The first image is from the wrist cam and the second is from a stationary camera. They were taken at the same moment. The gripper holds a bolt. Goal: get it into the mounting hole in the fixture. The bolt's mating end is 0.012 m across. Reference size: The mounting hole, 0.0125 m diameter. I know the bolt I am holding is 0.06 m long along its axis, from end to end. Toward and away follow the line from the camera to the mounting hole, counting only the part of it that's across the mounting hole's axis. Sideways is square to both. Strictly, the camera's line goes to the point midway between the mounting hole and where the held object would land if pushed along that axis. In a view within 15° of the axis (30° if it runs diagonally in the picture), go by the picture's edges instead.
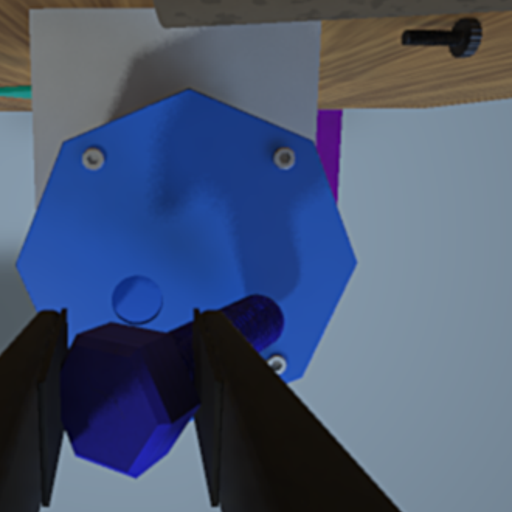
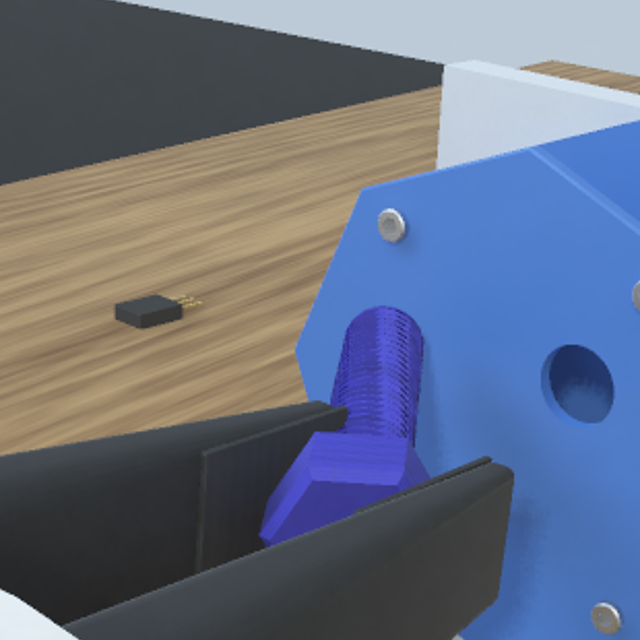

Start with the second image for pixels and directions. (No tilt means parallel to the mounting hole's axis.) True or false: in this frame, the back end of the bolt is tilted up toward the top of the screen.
False
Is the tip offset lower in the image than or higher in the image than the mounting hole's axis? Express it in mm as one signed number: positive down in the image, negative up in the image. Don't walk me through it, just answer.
-17.0
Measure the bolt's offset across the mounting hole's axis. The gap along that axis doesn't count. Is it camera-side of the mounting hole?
No.
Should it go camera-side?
Yes.
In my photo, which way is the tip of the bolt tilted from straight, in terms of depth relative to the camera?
Away from the camera
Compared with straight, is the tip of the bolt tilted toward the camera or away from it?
The tip is tilted 27.9° away from the camera.
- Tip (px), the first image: (260, 319)
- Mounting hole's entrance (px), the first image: (137, 300)
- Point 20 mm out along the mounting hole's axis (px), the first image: (139, 327)
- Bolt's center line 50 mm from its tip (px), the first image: (140, 385)
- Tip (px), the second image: (384, 341)
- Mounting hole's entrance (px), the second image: (576, 386)
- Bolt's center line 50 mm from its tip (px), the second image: (359, 502)
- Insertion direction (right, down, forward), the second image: [0.55, -0.30, 0.78]
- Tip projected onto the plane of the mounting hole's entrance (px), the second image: (423, 326)
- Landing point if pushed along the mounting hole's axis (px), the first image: (250, 306)
